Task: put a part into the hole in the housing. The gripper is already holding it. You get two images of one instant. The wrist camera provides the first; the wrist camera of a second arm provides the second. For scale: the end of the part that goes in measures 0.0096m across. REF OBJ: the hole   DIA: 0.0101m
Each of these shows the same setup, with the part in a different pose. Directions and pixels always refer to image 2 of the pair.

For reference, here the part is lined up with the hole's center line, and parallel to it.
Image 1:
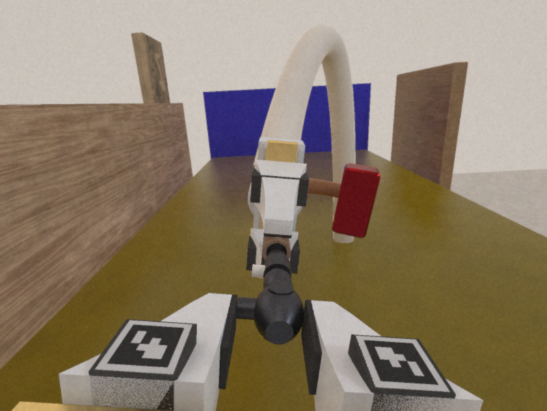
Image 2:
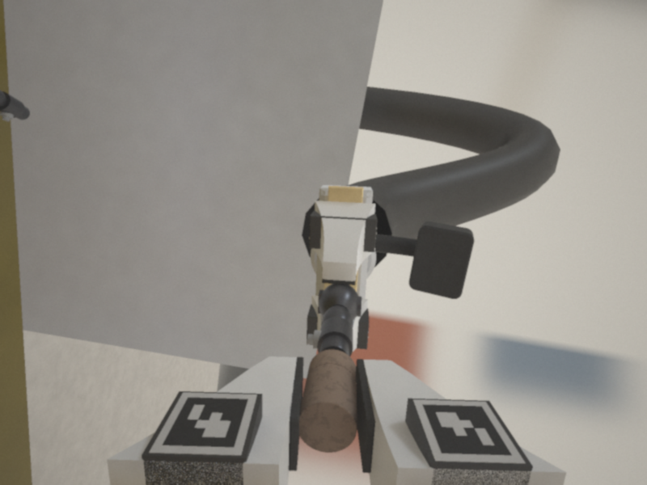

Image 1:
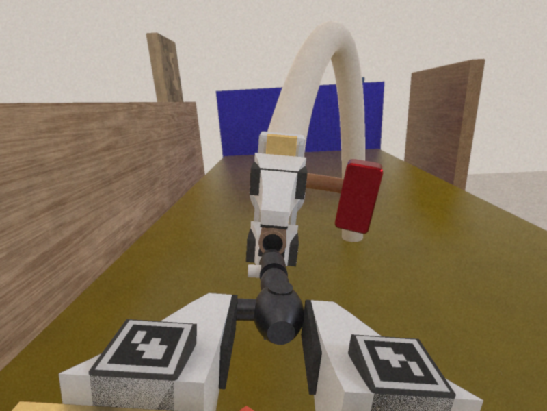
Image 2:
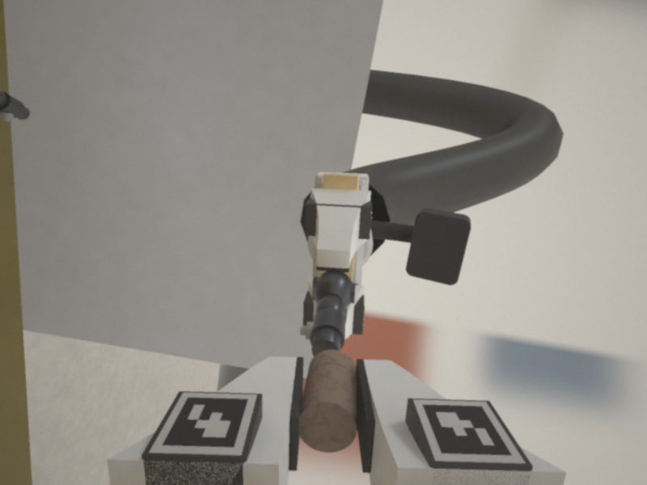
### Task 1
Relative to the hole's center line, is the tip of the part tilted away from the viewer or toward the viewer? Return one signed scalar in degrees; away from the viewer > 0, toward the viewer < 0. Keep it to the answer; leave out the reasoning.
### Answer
6
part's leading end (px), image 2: (325, 351)
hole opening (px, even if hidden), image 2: (332, 370)
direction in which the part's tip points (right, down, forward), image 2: [-0.09, 0.35, -0.93]

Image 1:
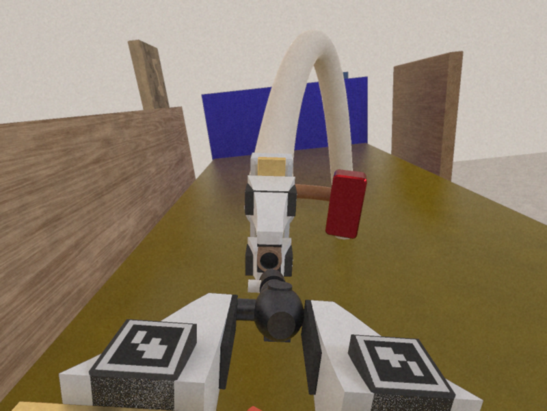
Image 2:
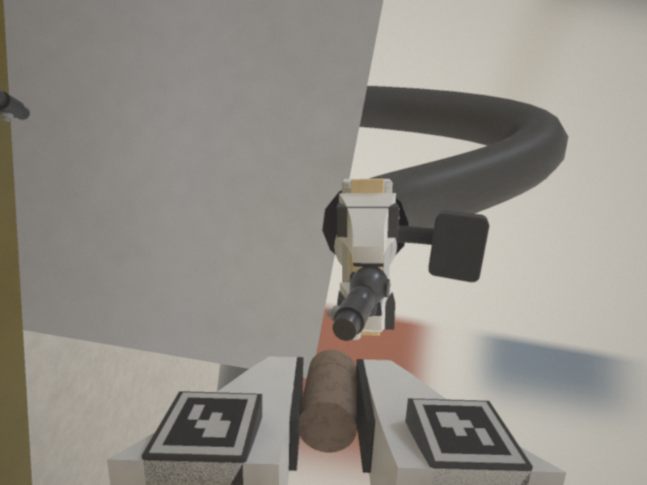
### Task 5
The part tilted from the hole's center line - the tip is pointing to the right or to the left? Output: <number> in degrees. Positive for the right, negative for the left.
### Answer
-14
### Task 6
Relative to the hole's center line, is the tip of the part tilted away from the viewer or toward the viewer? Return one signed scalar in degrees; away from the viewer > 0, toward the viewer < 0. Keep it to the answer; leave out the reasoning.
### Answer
4
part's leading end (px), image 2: (344, 330)
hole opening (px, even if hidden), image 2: (332, 370)
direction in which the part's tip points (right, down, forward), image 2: [-0.33, 0.28, -0.90]
